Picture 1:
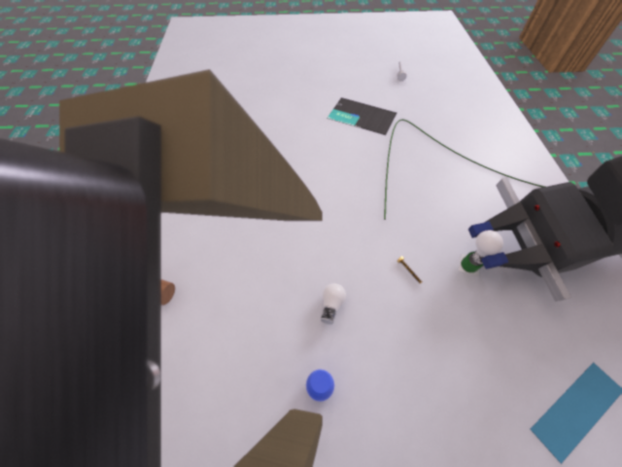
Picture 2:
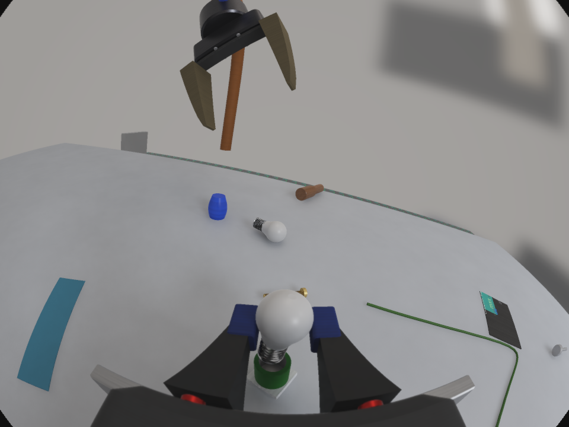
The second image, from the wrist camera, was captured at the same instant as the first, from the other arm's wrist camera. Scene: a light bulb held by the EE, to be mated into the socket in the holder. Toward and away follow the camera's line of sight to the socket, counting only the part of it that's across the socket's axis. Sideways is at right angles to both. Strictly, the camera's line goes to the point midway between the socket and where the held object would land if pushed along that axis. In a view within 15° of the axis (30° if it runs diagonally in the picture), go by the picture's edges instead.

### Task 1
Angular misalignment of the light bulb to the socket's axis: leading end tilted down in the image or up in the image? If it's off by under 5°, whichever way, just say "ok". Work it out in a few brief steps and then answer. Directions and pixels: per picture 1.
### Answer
Leading end at (479, 258)
30 mm back along its center line: (491, 239)
If it were straight, that would be at (494, 245)
The difference has a component of 6.2 px up in the image
At about 1.28 px/mm, that's 6.2 / 1.28 = 4.8 mm
Its rear end leans asin(4.8 / 30) = 9° that way, so its leading end points down in the image
Answer: Down
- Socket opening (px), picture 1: (475, 259)
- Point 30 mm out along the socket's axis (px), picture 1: (490, 246)
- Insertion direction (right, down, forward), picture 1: [0.05, 0.44, 0.90]
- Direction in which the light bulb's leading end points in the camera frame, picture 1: [0.09, 0.59, 0.81]
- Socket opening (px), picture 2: (272, 360)
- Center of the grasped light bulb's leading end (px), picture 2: (270, 353)
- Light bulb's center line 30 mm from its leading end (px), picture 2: (287, 308)
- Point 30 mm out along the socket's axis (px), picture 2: (275, 317)
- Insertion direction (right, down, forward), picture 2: [-0.07, 0.95, 0.30]
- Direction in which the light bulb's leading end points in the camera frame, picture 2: [-0.25, 0.92, 0.30]
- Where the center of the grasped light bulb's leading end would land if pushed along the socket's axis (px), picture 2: (269, 360)
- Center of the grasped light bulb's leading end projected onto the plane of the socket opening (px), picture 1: (476, 260)
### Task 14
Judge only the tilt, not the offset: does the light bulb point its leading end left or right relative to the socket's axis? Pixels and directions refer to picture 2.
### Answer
Left
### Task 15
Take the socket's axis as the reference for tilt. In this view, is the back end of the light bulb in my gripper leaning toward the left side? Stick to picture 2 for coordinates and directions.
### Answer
No
